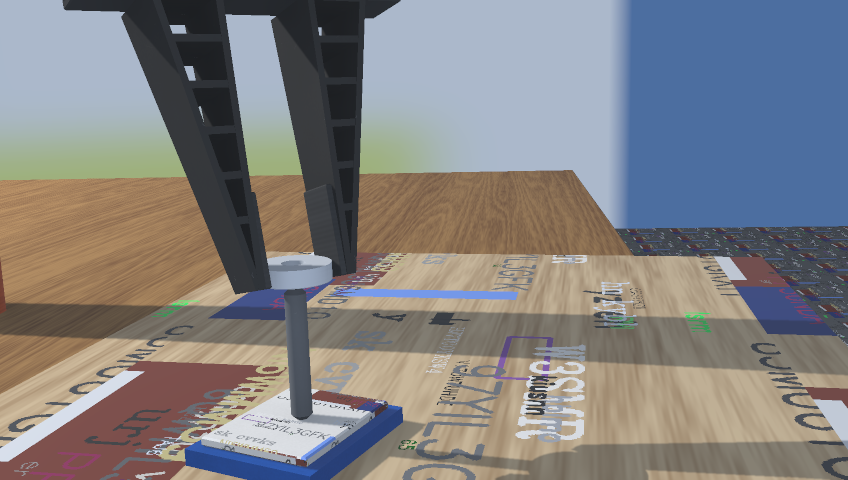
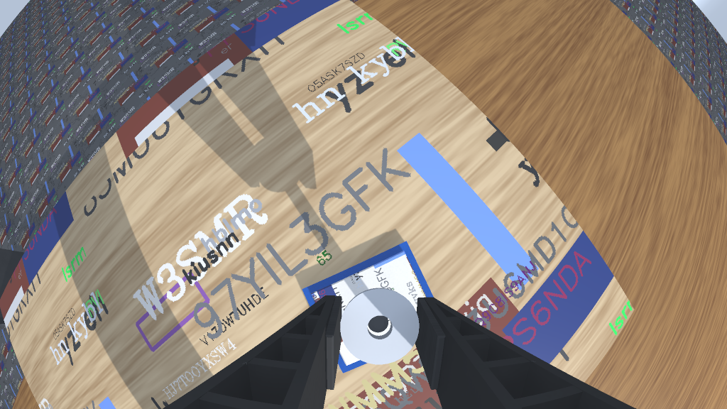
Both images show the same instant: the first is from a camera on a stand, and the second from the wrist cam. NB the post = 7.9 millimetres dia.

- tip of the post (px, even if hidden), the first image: (294, 288)
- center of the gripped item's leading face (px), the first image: (294, 280)
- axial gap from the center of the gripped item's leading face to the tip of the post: 3 mm
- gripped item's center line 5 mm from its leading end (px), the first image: (293, 266)
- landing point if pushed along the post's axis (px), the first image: (294, 288)
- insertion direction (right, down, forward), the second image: [-0.01, 0.23, 0.97]
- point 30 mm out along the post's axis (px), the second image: (384, 340)
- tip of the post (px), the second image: (378, 323)
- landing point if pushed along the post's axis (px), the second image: (378, 323)
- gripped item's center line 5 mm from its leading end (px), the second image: (379, 326)
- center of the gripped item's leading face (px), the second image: (378, 324)
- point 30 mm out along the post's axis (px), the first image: (289, 204)
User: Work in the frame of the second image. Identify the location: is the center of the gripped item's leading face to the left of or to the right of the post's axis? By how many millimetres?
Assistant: 0 mm
